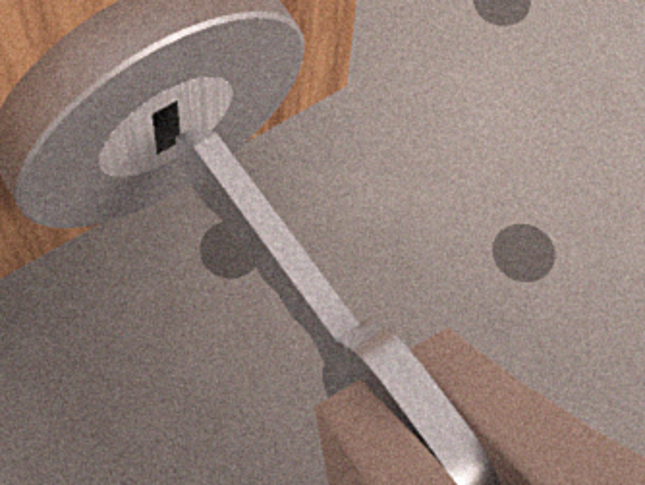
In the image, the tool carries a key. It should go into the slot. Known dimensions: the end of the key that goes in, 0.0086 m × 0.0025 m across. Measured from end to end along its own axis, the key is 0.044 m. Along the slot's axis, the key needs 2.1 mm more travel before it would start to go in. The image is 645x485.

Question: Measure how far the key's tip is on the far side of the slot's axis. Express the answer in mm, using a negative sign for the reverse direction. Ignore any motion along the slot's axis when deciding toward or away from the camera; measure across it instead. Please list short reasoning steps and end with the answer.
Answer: Leading end at (186, 136), slot at (166, 127)
Gap along the axis ≈ 2.1 mm
Pushed straight in, it lands at (175, 119)
Its miss has a component of 2.2 px nearer to the camera
Scale that way ≈ 4.28 px/mm
Offset = 2.2 / 4.28 = 0.5 mm
Final answer: -0.5

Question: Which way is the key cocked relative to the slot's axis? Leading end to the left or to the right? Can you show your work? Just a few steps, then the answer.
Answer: Leading end at (186, 136)
20 mm back along its center line: (310, 305)
If it were straight, that would be at (301, 310)
The difference has a component of 10.7 px to the right
At about 11.29 px/mm, that's 10.7 / 11.29 = 0.9 mm
Its rear end leans asin(0.9 / 20) = 3° that way, so its leading end points to the left
Final answer: left

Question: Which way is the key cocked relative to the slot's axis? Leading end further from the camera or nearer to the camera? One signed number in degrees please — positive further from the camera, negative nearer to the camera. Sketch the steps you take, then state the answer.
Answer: If it were straight, the key would be seen about 67° from end-on
It's seen about 68° from end-on
Its rear end leans 68 - 67 = 1° further from the camera, so its leading end points nearer to the camera
Final answer: -1

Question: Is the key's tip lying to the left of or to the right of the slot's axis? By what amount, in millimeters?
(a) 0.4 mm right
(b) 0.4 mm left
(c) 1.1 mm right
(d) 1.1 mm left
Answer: c
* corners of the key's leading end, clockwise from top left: (175, 137), (197, 123), (197, 136), (175, 149)
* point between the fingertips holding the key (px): (382, 403)
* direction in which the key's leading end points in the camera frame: [-0.56, -0.72, 0.41]
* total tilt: 3°
